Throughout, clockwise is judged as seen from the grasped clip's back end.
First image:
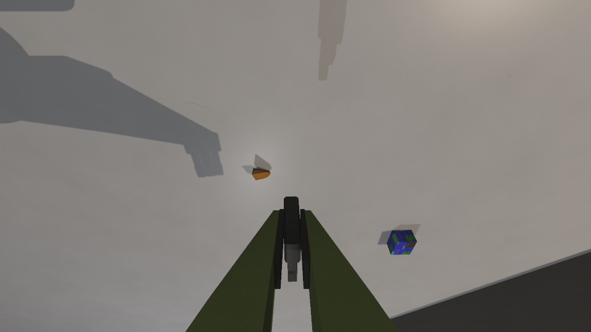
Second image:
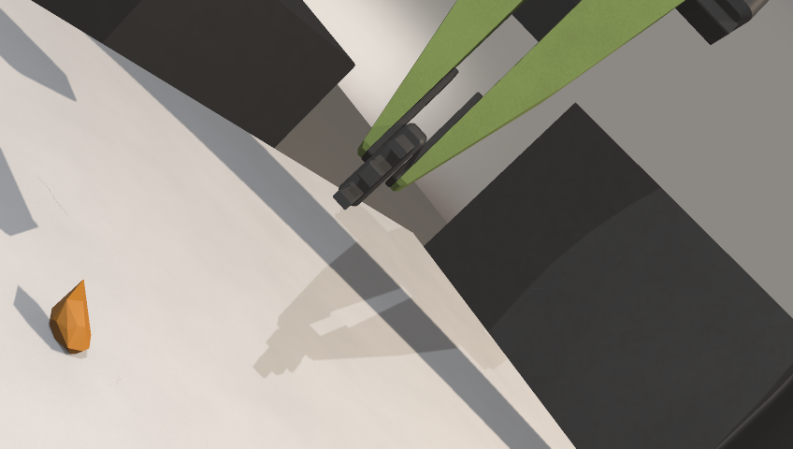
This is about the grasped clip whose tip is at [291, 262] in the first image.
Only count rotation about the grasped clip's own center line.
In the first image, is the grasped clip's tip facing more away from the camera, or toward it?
away

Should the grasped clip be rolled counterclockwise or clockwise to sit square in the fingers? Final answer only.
clockwise

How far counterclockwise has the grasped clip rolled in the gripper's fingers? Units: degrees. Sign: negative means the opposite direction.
2
